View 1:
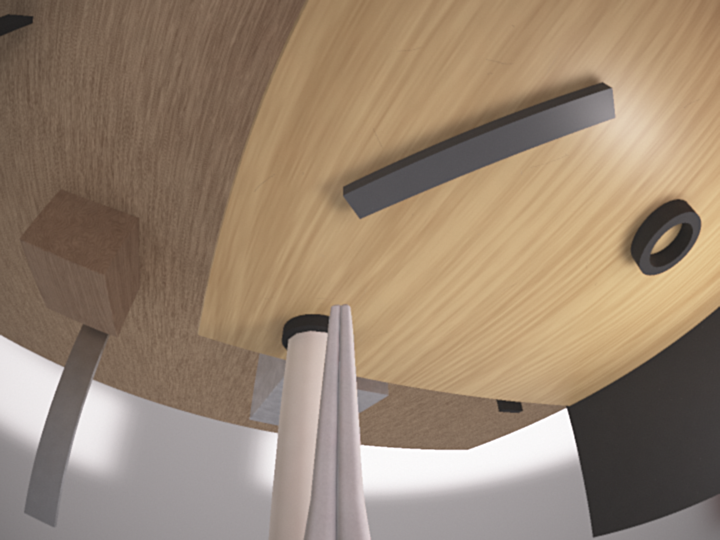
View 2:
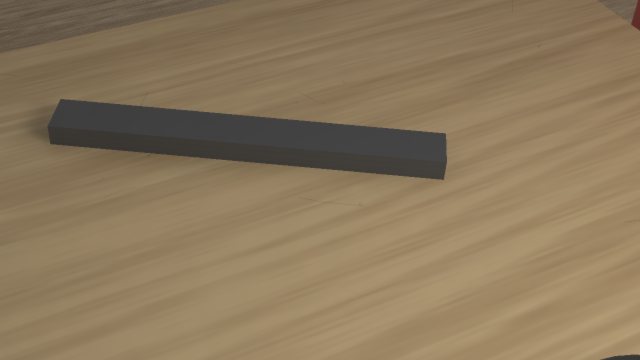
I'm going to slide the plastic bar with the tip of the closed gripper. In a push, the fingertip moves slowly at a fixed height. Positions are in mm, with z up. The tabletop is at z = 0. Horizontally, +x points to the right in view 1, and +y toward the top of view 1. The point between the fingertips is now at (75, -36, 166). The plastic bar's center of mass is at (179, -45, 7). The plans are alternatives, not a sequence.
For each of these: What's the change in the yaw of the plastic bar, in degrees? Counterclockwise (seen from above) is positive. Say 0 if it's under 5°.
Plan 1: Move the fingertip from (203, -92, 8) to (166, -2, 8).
26
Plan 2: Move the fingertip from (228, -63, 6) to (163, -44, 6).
0
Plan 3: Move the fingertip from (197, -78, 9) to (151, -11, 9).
-25
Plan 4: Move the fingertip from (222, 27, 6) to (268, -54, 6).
-29
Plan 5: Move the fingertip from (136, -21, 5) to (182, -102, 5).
33
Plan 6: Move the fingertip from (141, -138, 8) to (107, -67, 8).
-15
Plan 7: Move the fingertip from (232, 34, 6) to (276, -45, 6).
-27
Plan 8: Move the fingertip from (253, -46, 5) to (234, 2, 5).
15
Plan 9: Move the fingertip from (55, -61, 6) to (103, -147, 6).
22
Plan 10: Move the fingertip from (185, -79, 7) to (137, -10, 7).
-32
